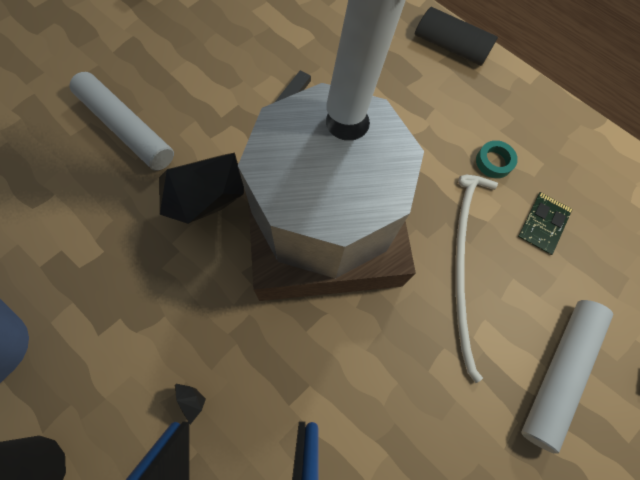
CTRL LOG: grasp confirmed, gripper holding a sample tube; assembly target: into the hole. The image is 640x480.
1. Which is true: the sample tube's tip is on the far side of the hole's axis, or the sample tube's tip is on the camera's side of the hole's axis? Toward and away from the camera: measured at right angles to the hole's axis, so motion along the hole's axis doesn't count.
Far side

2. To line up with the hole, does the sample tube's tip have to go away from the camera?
No

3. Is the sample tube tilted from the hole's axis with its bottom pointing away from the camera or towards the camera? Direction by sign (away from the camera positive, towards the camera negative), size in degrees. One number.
-5.3

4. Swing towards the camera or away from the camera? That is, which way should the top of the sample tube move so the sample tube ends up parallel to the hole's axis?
Towards

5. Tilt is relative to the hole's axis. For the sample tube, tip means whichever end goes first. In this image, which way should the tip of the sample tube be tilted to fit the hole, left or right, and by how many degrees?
Right, 4.8 degrees

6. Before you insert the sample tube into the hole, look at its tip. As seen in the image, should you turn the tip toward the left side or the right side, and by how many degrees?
The right side, 4.8 degrees
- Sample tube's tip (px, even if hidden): (346, 109)
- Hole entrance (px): (347, 121)
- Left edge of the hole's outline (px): (326, 118)
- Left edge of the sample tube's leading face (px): (328, 105)
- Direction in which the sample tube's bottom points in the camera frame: [-0.14, 0.41, 0.90]
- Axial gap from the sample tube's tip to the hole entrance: 8.6 mm
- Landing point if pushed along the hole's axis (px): (344, 119)
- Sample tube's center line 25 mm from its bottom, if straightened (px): (351, 77)
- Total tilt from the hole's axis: 7.2 degrees
